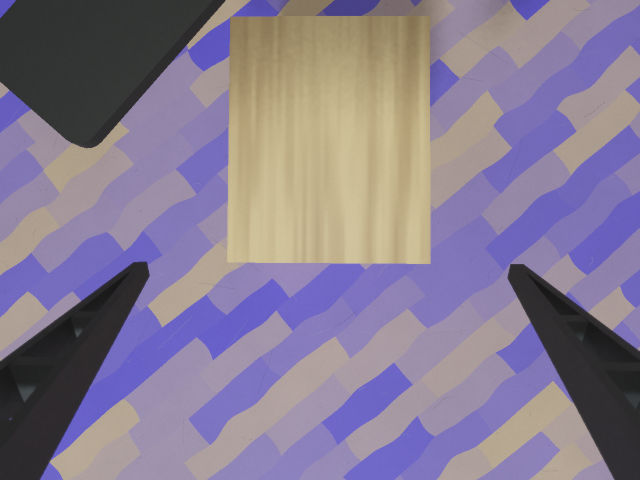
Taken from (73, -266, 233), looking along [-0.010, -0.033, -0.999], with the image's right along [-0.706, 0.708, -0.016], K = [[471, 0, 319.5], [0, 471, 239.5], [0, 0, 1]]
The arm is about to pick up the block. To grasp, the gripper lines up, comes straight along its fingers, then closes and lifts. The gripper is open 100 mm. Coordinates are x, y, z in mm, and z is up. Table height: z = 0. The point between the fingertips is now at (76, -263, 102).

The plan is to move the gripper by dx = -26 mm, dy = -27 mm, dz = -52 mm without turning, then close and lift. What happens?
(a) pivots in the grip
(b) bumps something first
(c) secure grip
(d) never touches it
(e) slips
c

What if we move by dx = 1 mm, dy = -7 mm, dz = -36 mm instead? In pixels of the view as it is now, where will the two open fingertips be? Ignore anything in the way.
(171, 255) and (453, 257)

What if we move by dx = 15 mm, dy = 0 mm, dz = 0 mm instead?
(109, 307) and (469, 310)

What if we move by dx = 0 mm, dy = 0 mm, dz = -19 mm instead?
(171, 266) and (485, 268)
